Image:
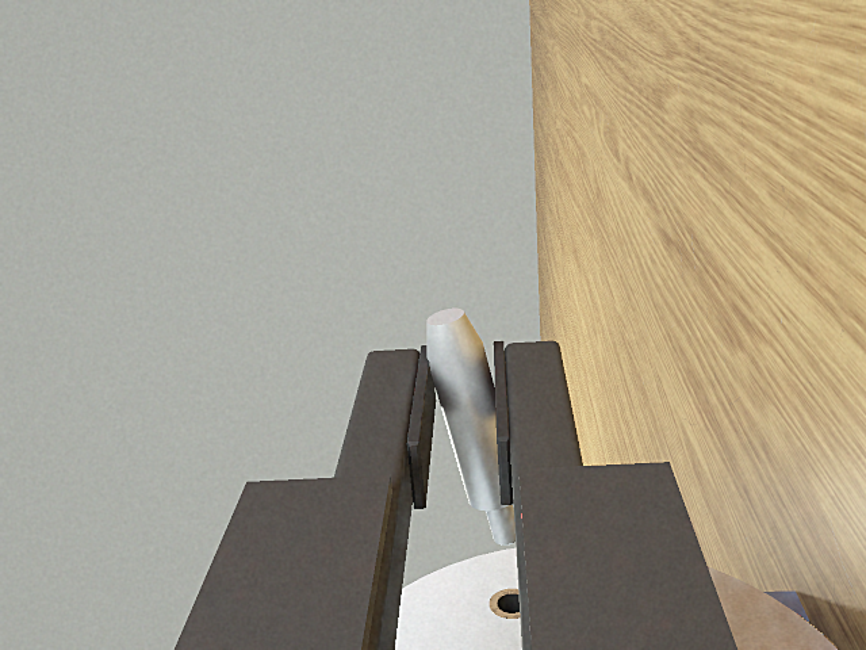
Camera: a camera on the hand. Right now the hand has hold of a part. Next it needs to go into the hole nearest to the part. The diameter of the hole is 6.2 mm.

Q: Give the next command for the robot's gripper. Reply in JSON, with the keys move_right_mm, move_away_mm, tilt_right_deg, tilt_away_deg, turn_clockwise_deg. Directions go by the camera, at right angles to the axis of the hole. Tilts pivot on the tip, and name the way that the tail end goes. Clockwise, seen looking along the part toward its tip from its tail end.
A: {"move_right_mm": 0.2, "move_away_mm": -4.6, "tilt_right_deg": 11, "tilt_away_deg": 0, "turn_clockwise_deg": 0}
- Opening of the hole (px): (512, 603)
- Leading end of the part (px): (507, 539)
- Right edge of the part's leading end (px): (517, 537)
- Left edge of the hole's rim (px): (496, 603)
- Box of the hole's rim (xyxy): [497, 593, 527, 613]
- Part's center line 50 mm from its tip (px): (445, 317)
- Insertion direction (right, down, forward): [0.08, 0.92, 0.39]
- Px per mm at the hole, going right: 5.0
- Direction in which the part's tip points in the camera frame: [0.26, 0.89, 0.37]
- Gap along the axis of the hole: 12 mm
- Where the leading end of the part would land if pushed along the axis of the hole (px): (510, 588)
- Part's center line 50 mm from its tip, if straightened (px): (496, 310)
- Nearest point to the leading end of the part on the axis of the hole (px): (509, 553)
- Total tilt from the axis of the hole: 11 deg
